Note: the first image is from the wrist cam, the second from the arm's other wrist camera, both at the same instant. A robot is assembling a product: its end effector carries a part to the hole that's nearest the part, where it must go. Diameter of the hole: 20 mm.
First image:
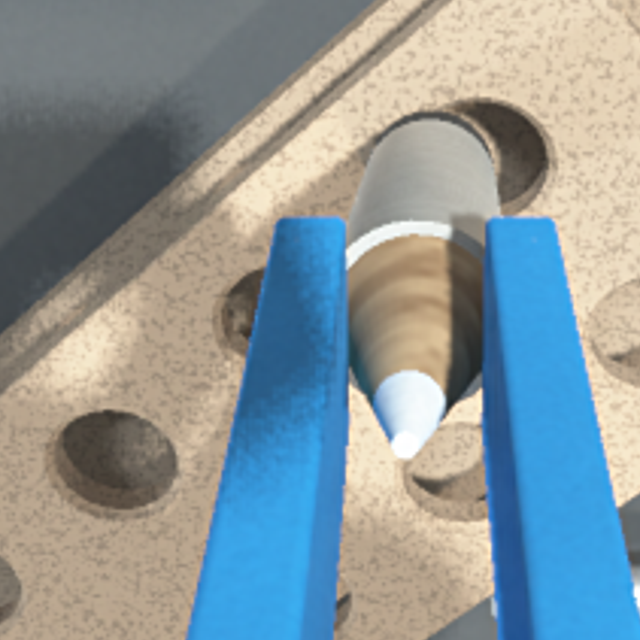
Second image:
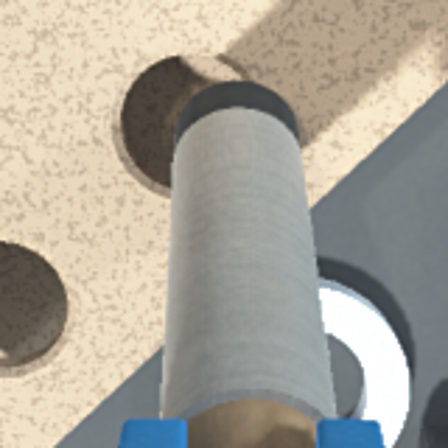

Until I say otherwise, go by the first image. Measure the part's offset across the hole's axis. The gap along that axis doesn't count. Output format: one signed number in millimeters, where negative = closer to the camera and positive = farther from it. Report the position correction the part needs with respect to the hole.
0.9
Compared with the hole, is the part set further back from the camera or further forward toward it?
Further forward
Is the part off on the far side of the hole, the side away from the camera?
No
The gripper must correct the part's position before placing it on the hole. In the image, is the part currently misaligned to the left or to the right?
To the left
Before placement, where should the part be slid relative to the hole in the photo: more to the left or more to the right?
It should be slid more to the right.
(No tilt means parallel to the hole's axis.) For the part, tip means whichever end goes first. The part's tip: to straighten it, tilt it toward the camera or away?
Toward, by 17.4°.
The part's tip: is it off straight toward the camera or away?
Away, by 17.4°.
